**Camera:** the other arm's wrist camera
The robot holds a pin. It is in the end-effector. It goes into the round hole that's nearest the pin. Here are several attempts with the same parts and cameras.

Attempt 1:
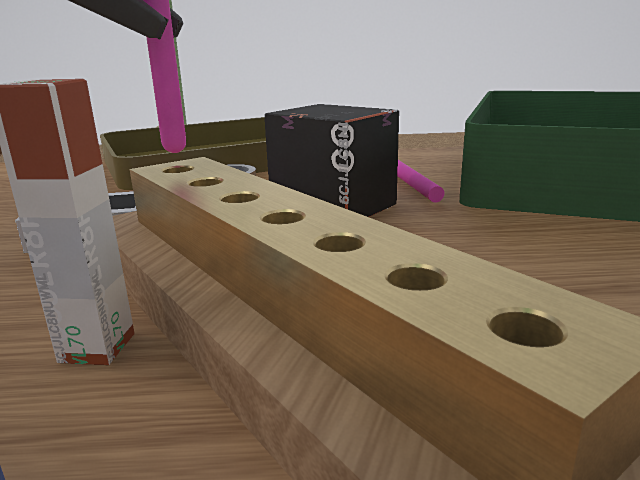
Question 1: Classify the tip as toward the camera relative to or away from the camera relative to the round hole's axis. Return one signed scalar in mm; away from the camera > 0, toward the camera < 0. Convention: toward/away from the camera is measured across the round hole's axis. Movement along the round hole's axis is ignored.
0.0
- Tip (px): [175, 152]
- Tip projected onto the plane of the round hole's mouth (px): [177, 169]

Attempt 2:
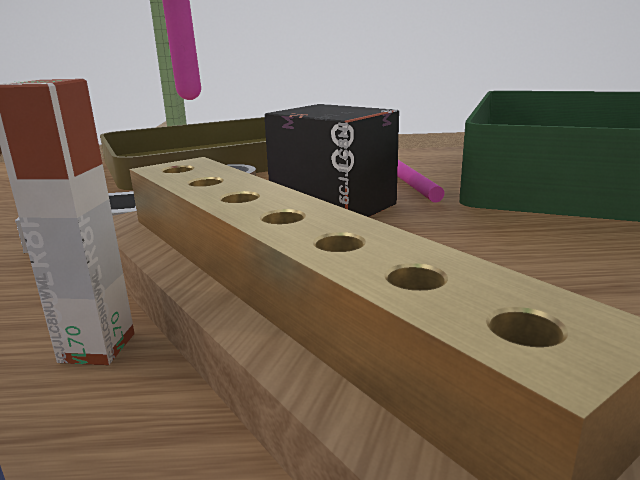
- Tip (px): [190, 99]
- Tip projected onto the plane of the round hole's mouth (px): [198, 167]

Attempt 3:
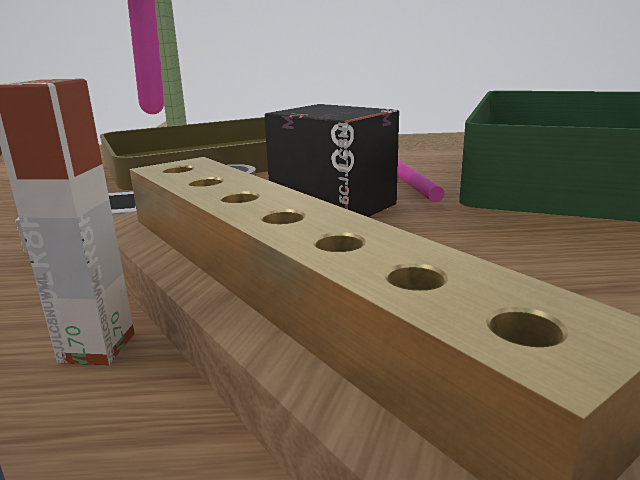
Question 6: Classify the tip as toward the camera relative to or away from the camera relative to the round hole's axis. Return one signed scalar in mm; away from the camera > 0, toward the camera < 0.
+4.0
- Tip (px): [152, 114]
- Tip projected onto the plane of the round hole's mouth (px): [160, 168]

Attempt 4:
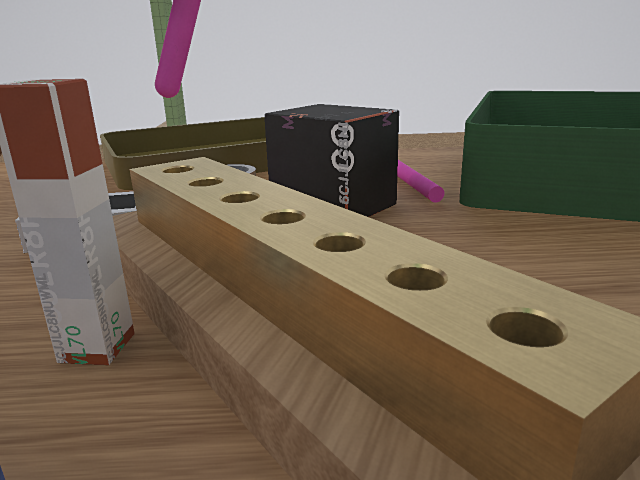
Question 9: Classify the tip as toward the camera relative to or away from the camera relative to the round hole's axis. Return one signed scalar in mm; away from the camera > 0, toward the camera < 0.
+5.2
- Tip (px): [164, 97]
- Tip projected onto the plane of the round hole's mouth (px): [174, 166]

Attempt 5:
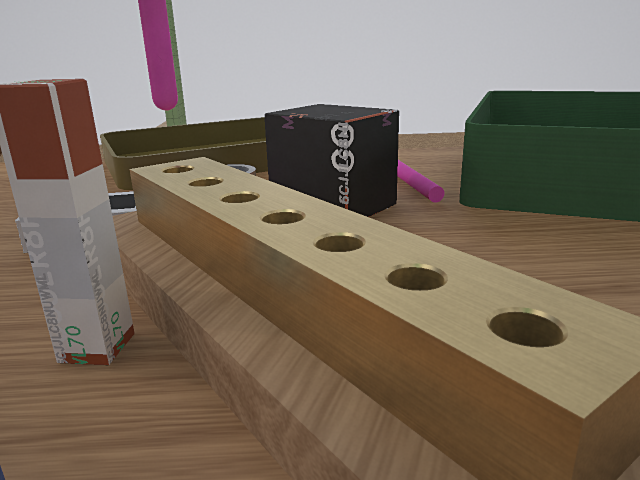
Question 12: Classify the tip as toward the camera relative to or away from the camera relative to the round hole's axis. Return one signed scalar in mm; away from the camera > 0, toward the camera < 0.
+0.5
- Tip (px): [166, 110]
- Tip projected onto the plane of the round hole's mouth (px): [174, 169]

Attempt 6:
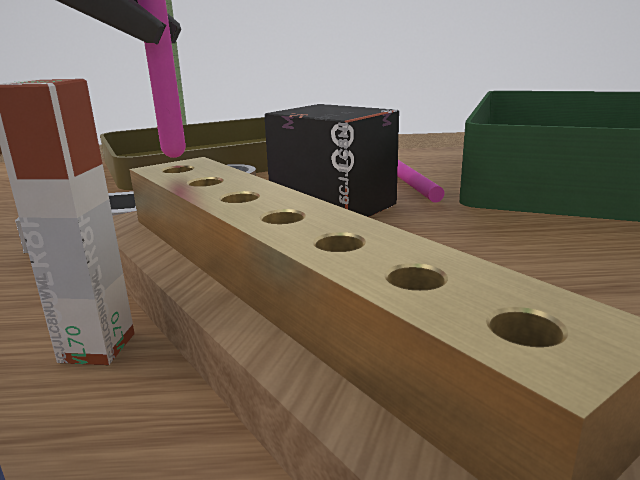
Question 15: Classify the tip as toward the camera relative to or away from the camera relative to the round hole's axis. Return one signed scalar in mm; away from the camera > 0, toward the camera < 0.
+0.2
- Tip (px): [174, 157]
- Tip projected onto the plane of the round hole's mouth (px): [176, 169]

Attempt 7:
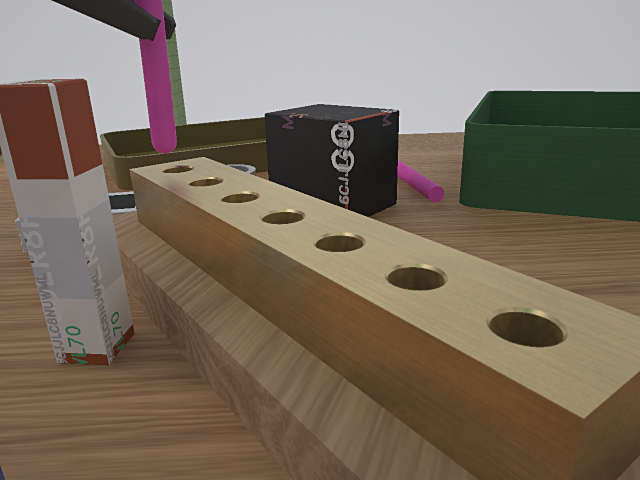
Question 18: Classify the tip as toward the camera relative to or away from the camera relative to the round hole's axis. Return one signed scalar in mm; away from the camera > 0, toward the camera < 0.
+1.8
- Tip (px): [165, 153]
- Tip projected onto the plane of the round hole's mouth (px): [167, 169]

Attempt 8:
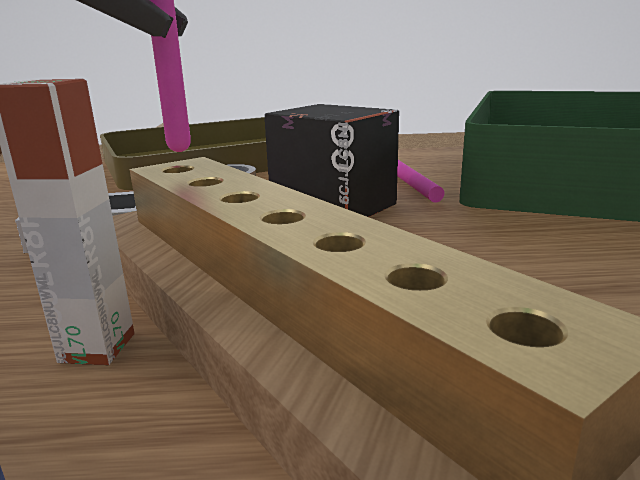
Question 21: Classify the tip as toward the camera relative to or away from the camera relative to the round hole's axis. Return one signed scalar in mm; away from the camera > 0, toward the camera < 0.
-0.7
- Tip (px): [179, 151]
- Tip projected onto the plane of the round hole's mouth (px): [182, 169]
